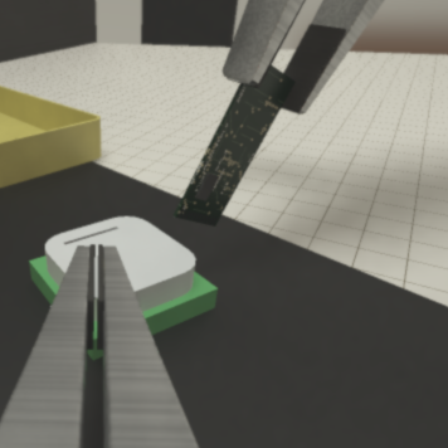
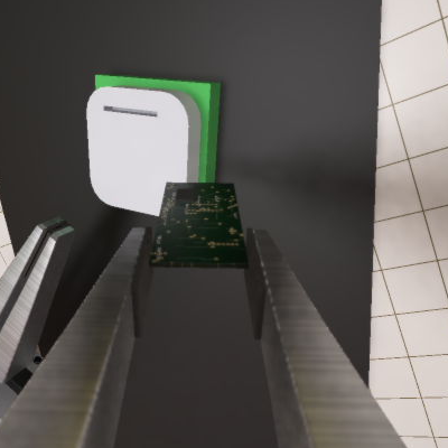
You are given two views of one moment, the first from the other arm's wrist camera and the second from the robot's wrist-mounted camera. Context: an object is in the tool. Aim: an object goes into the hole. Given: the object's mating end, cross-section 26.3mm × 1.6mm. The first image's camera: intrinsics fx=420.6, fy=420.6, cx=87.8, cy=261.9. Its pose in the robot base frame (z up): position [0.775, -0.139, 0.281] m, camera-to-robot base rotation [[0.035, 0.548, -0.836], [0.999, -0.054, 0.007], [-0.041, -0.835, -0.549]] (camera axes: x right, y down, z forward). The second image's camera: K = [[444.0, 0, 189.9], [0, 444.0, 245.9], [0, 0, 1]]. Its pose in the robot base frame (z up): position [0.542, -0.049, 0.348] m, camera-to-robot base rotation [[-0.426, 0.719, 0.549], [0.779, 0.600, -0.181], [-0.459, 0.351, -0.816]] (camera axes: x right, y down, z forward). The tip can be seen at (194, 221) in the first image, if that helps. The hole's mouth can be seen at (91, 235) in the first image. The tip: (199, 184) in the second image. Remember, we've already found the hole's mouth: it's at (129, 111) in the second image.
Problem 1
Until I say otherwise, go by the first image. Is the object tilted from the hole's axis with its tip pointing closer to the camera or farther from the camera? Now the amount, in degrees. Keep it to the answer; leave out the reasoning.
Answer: Closer, 13°
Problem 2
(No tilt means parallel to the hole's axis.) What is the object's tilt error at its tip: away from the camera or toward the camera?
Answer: The tip is off by 13° toward the camera.
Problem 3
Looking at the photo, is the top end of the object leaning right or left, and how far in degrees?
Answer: Right, 23°
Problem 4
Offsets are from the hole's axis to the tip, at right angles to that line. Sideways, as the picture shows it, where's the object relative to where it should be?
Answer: Too far right
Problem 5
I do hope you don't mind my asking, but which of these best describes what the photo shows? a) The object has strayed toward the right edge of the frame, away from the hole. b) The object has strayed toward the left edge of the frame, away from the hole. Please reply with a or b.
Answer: a
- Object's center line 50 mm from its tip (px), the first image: (257, 104)
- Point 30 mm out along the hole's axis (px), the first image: (89, 170)
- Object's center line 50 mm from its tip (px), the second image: (199, 242)
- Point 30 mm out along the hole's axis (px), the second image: (82, 119)
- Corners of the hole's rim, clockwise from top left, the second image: (103, 105), (157, 111), (157, 117), (103, 110)
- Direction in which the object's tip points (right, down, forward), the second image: [0.02, -0.46, 0.89]
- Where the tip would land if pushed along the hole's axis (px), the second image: (207, 180)
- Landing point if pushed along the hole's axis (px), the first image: (193, 235)
